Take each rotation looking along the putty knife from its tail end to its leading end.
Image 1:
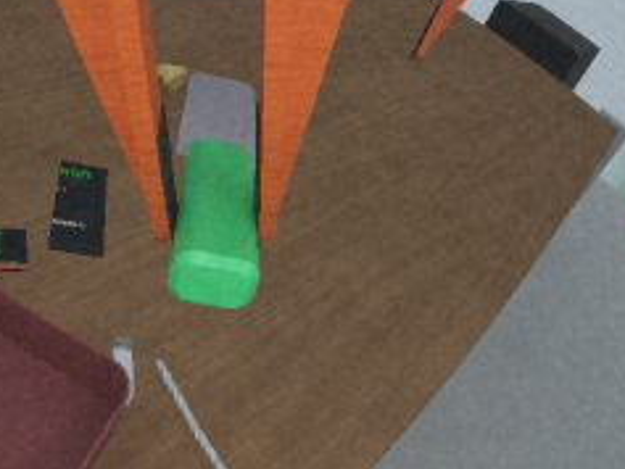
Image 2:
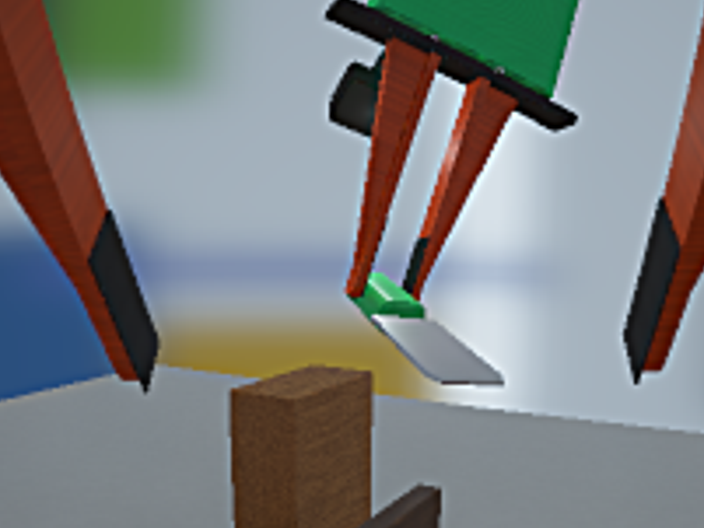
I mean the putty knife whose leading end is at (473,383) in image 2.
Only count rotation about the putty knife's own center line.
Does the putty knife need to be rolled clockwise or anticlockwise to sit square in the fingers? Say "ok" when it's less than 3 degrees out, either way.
anticlockwise

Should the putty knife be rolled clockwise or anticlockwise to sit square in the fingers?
anticlockwise
